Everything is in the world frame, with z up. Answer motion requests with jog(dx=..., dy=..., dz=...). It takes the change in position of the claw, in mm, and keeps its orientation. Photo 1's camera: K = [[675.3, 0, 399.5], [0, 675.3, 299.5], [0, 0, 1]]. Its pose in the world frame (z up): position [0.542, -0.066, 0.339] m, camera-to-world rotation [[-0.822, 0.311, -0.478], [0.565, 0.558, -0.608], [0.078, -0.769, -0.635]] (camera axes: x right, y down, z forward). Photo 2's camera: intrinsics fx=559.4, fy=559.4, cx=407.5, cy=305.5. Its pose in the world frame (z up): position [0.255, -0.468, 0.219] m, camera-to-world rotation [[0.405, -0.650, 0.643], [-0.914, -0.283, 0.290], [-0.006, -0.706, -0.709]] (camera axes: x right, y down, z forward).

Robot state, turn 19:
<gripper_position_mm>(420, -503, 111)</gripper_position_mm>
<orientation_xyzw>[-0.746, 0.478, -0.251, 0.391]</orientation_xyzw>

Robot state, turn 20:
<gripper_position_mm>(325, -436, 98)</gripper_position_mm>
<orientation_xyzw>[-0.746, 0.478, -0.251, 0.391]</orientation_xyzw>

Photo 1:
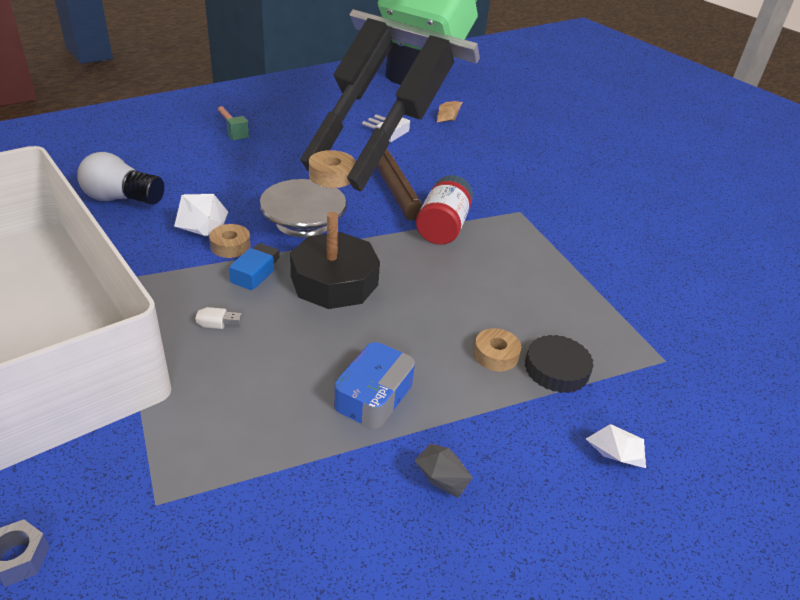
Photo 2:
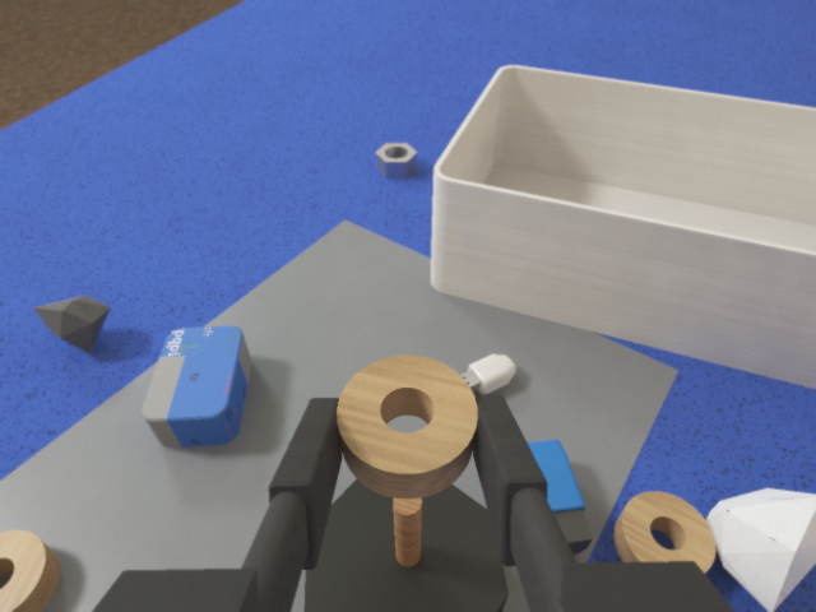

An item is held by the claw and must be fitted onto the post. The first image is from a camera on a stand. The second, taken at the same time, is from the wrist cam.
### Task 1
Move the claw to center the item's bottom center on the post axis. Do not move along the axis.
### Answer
jog(dx=-1, dy=0, dz=0)
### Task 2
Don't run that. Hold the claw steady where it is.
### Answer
jog(dx=0, dy=0, dz=0)
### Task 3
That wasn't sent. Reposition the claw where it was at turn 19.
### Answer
jog(dx=95, dy=-67, dz=13)
